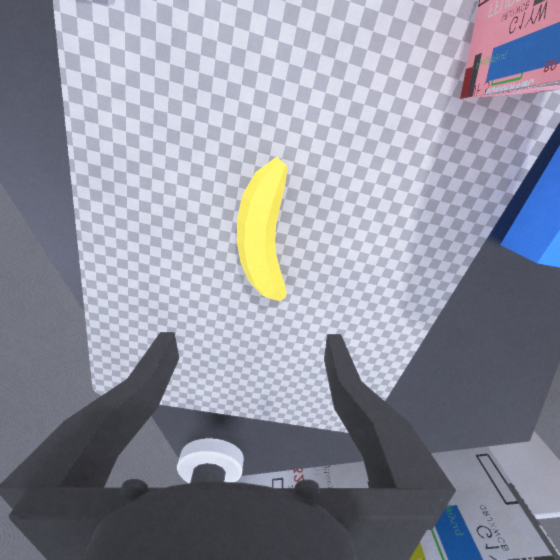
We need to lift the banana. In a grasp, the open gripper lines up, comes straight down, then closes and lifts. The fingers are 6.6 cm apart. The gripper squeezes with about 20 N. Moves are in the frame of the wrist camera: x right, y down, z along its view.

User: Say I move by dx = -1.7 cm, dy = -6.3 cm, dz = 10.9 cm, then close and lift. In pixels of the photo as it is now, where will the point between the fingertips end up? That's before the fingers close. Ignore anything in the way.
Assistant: (245, 240)

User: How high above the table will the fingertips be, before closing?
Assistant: 1.1 cm

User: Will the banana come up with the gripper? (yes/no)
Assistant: yes
